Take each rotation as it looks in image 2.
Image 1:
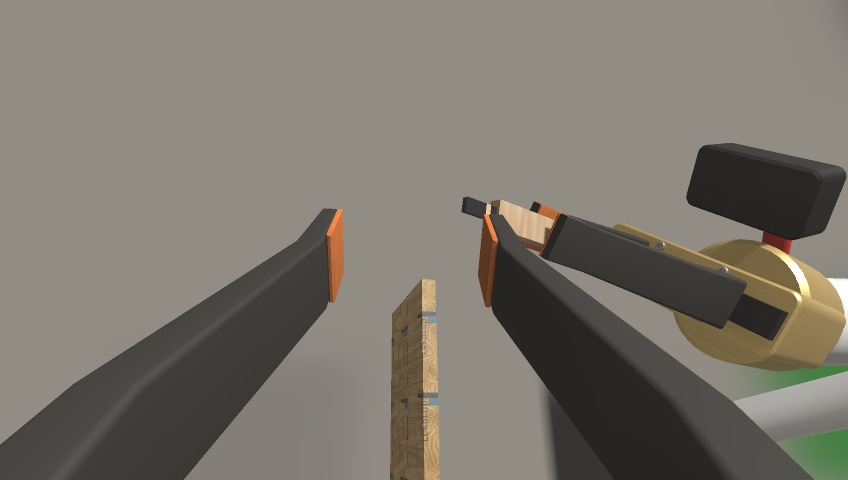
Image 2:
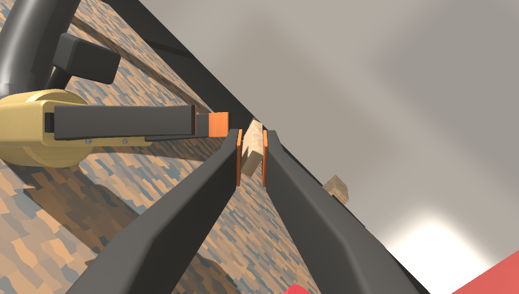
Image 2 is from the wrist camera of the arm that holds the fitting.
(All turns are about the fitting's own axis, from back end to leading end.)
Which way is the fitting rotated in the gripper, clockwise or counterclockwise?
clockwise
